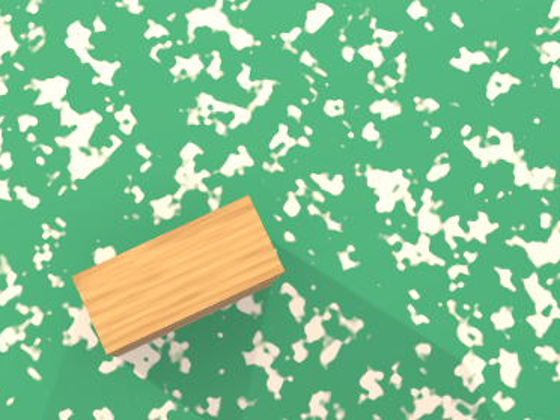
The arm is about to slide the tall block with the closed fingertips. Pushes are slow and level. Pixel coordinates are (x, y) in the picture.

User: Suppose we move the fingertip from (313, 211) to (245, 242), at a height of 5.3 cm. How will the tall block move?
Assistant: It slides along with almost no turn.
